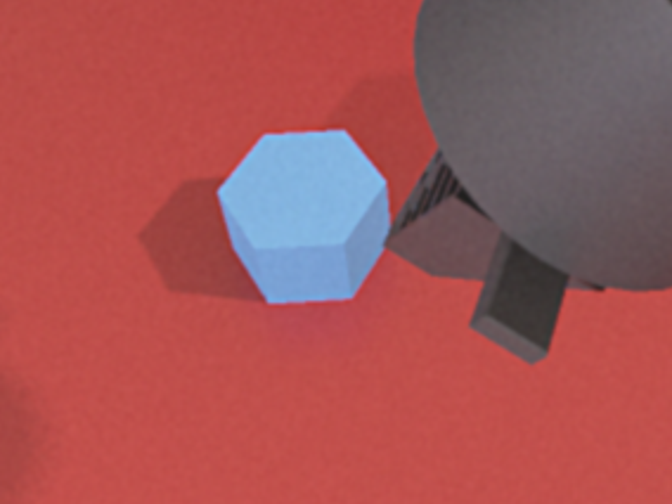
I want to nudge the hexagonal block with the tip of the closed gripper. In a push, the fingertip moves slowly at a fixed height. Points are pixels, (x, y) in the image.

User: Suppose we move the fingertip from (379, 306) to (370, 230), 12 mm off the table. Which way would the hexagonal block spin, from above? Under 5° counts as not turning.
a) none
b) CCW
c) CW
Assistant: b

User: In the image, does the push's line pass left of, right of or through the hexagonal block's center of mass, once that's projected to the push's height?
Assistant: Right of it

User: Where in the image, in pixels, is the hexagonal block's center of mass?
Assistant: (307, 215)

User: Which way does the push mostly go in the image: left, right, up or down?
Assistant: up
